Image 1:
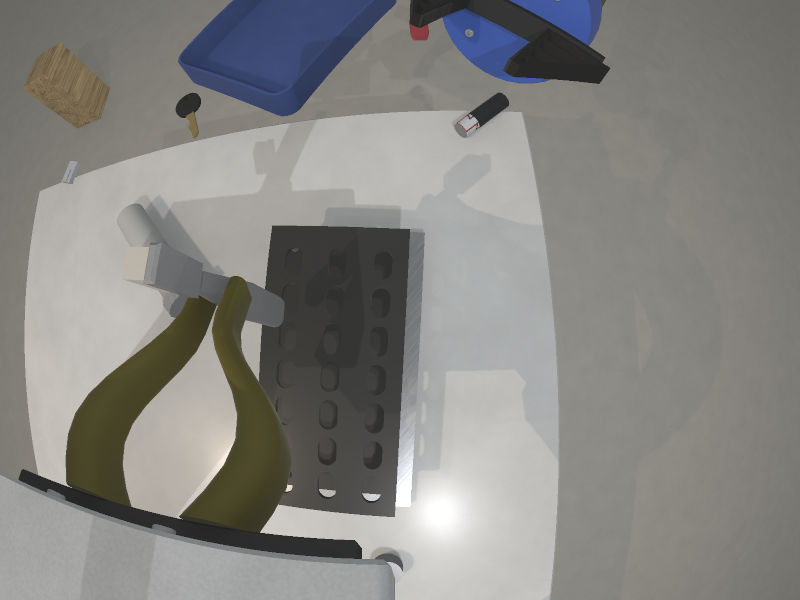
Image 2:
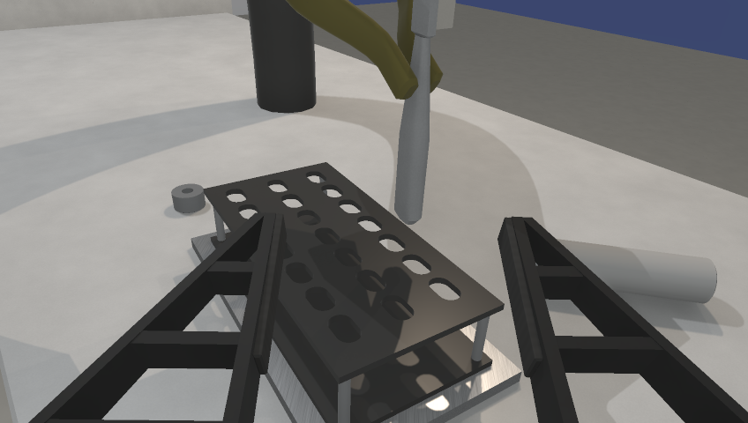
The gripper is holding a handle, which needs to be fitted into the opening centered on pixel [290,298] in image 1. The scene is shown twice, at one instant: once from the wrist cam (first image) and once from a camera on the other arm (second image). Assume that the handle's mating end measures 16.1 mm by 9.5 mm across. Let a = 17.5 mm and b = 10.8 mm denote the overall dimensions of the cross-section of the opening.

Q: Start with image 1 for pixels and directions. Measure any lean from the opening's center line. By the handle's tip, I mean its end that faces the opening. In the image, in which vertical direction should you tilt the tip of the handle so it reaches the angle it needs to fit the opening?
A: Up
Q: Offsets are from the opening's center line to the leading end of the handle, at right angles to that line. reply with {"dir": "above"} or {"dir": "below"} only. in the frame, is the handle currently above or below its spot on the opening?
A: {"dir": "below"}
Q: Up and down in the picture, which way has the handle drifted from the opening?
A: Down
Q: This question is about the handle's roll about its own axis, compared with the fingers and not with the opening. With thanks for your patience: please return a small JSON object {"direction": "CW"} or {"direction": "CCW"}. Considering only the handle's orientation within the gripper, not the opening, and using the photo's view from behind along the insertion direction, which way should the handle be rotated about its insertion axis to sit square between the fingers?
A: {"direction": "CCW"}
